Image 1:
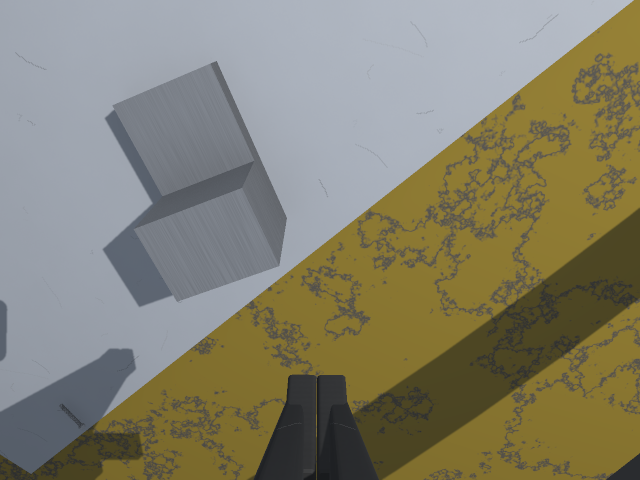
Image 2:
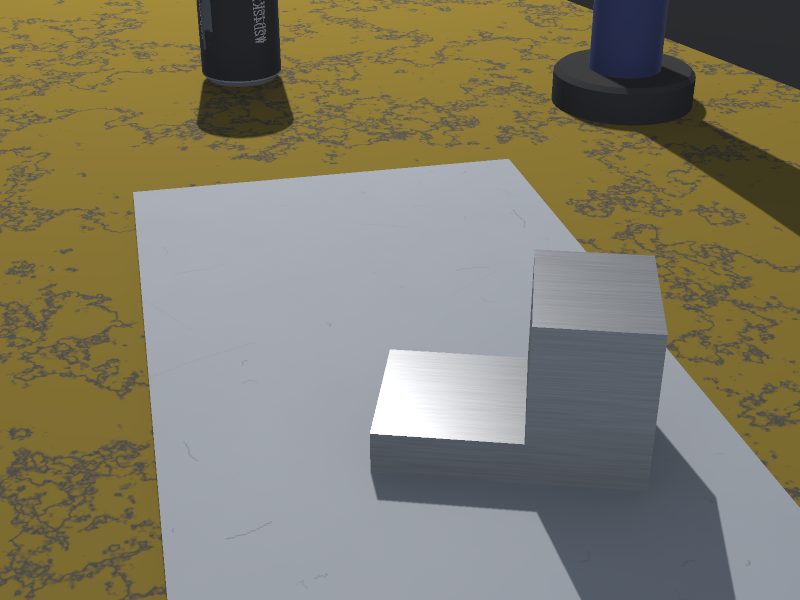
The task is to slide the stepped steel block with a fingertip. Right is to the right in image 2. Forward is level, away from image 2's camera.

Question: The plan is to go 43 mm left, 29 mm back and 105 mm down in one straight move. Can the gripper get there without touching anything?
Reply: Yes
